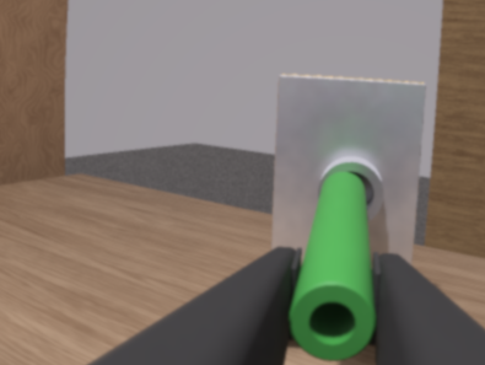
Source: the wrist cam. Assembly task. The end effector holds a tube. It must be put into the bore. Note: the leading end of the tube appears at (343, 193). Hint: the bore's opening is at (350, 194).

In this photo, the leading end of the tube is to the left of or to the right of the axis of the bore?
Left

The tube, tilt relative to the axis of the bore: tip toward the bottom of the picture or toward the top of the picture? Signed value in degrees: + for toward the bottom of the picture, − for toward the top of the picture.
-0.5
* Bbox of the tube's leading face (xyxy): [321, 171, 365, 215]
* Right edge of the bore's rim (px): (374, 194)
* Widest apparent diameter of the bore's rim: 47 px
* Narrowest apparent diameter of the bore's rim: 46 px
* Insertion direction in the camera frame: [0.02, -0.20, 0.98]
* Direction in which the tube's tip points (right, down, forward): [0.01, -0.21, 0.98]

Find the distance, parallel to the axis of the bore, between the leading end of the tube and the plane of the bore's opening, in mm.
Can't tell exactly from nearly end-on: probably 0 to 14 mm. A side view would help.
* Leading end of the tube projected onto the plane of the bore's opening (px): (343, 193)
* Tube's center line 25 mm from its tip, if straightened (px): (341, 207)
